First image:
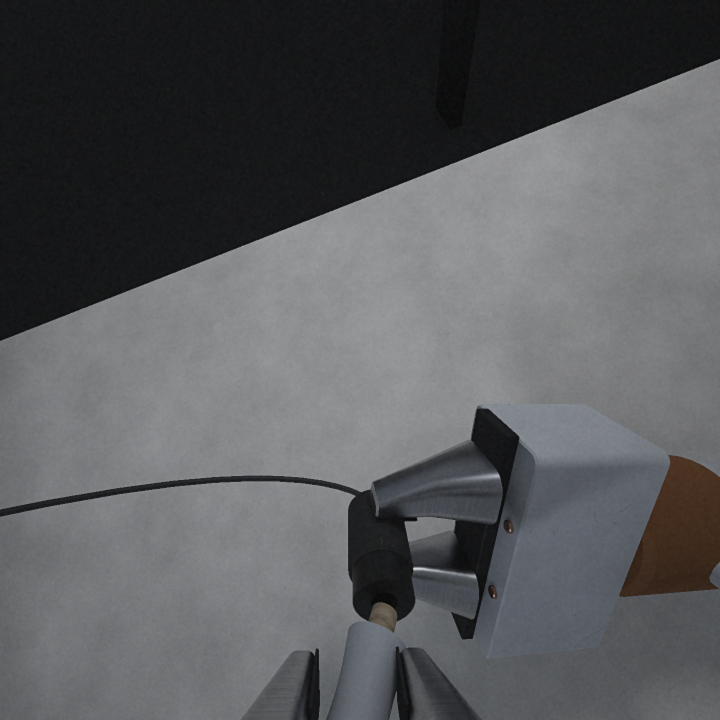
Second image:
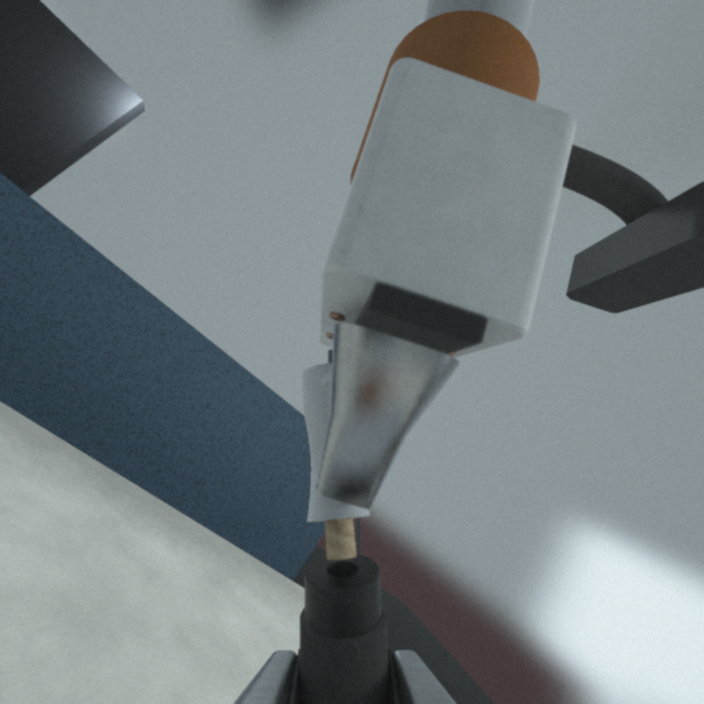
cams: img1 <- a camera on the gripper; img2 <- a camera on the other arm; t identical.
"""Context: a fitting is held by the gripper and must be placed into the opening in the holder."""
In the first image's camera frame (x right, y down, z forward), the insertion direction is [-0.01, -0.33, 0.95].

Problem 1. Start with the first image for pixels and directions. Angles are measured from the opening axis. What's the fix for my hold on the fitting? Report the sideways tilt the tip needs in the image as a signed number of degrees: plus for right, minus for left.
-20°
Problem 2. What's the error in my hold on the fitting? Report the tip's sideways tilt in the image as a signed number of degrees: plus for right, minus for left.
20°
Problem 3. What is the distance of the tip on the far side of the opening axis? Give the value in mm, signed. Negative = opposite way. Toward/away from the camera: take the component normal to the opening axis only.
0
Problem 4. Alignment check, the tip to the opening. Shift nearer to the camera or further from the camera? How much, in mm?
0 mm
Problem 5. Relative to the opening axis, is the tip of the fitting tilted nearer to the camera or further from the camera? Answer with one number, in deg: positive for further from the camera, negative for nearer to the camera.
-1
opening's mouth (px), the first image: (384, 602)
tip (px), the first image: (385, 611)
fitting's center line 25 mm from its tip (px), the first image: (363, 699)
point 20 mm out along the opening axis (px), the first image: (390, 669)
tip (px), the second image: (341, 558)
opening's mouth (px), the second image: (342, 568)
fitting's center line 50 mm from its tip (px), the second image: (329, 398)
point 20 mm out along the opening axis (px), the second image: (340, 498)
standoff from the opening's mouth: 3 mm
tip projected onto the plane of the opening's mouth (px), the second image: (341, 568)
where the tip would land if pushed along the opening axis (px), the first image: (384, 602)
